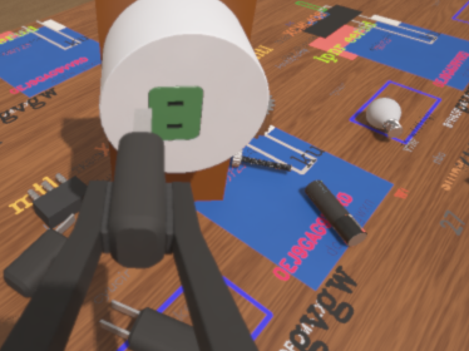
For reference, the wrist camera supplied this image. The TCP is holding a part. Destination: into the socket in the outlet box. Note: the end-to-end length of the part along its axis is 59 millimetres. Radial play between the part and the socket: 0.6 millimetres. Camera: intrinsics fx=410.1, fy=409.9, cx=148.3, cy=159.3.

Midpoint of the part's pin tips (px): [143, 123]
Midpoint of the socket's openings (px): [175, 115]
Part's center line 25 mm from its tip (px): [141, 166]
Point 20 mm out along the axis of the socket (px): [179, 142]
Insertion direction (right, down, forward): [-0.05, -0.67, 0.74]
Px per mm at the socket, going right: 2.2
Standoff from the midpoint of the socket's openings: 26.1 mm
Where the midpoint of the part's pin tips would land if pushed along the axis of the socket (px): [141, 86]

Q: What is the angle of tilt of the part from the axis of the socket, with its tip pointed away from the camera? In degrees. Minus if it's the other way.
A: 2

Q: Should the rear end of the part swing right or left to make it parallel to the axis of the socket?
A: Right

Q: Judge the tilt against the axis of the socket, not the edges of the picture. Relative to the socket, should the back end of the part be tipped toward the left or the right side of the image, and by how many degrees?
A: Toward the right side, 4 degrees

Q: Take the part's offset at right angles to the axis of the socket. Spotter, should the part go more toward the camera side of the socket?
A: No

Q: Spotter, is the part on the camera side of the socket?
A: Yes
